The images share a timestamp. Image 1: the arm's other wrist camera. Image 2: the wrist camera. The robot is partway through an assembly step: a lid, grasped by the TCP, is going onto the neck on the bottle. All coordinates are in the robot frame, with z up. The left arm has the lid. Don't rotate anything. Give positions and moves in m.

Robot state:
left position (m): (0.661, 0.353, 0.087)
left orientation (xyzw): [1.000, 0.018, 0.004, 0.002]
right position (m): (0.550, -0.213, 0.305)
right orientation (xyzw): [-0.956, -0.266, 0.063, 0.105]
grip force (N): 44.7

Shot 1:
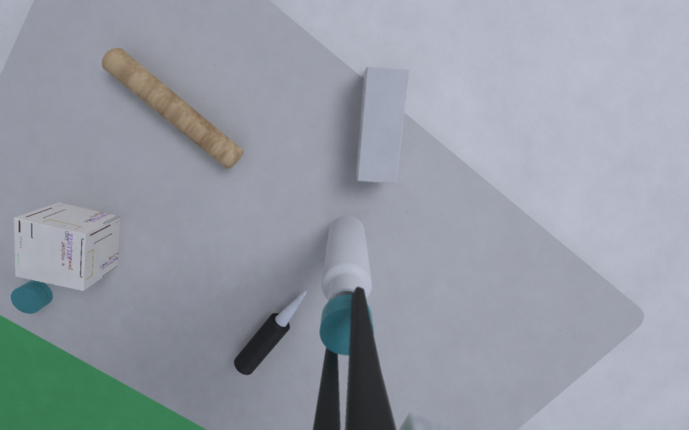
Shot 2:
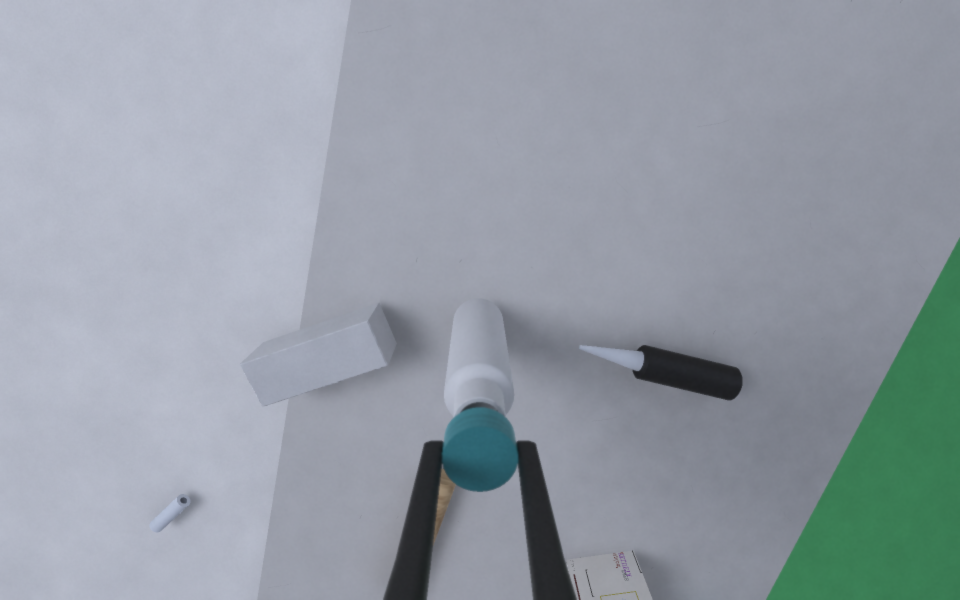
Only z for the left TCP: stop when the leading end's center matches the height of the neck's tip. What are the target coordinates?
(0.661, 0.353, 0.076)
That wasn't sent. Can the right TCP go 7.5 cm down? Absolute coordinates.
(0.550, -0.213, 0.230)
